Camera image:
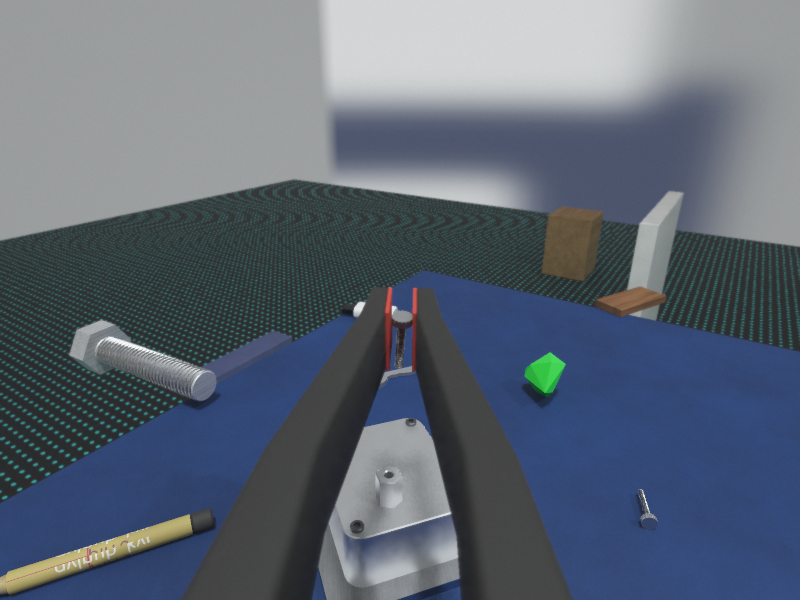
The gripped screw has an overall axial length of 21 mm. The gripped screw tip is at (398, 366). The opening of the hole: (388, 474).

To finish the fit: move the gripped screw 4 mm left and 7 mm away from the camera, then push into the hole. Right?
Not yet. Tilt the gripped screw's top 3° left and 8° away from the camera, pivoting on its bottom. Then make that move, and guide it straight in.
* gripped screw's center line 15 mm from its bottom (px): (401, 330)
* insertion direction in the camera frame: [0.00, 0.92, 0.39]
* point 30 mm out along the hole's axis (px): (388, 411)
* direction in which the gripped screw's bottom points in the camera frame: [-0.06, 0.85, 0.52]
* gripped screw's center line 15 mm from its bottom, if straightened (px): (398, 327)
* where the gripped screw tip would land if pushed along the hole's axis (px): (398, 486)
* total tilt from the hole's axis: 9°
